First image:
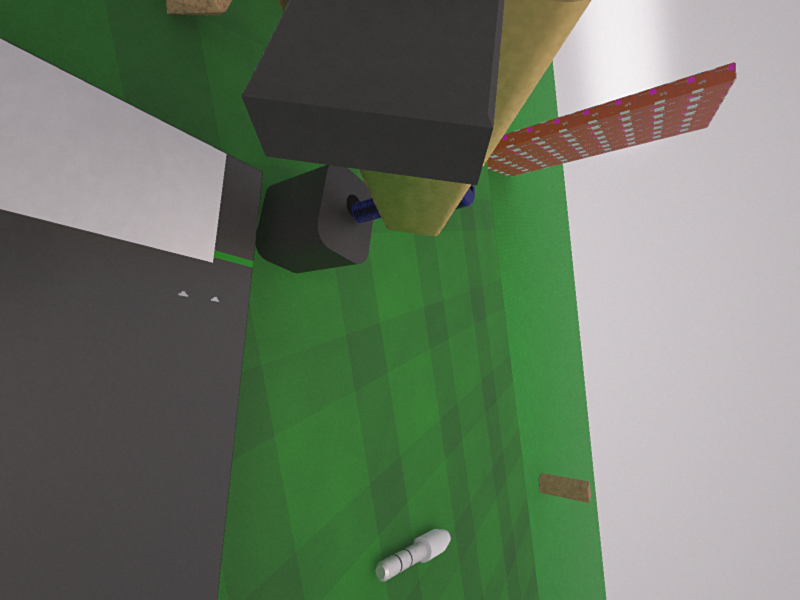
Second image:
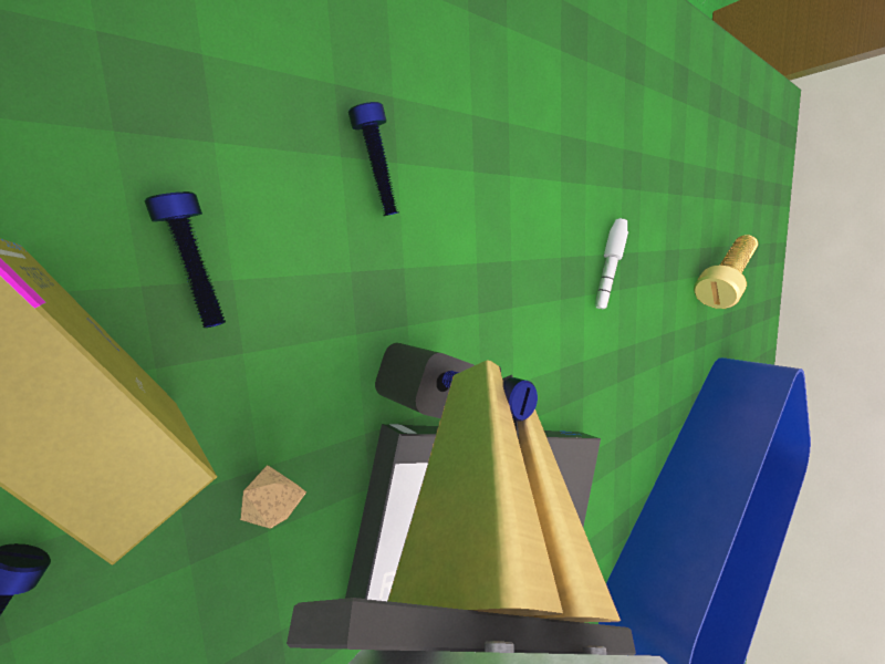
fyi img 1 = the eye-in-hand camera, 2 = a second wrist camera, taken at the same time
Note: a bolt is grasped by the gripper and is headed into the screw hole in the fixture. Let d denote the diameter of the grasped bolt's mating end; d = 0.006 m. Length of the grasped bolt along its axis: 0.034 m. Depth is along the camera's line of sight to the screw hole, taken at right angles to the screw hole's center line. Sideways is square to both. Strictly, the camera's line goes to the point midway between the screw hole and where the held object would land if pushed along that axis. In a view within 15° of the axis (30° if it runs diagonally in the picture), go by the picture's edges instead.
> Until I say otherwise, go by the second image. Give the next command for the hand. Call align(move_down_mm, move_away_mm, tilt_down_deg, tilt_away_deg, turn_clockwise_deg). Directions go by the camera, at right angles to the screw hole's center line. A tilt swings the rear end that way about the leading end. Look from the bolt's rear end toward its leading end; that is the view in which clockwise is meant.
align(1.6, -1.5, 0, 2, 0)
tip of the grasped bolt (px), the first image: (357, 213)
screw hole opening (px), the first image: (354, 206)
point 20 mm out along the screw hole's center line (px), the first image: (413, 190)
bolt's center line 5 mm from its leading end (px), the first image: (371, 209)
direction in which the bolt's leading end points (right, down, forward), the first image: [-0.84, 0.10, 0.54]
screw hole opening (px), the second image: (444, 382)
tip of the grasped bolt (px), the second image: (449, 378)
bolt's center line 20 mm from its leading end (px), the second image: (490, 391)
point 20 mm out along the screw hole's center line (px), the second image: (486, 395)
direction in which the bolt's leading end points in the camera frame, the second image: [-0.60, -0.09, 0.79]
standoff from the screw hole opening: 0 mm
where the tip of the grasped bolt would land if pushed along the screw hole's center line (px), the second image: (448, 378)
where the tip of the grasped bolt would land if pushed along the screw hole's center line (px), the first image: (357, 213)
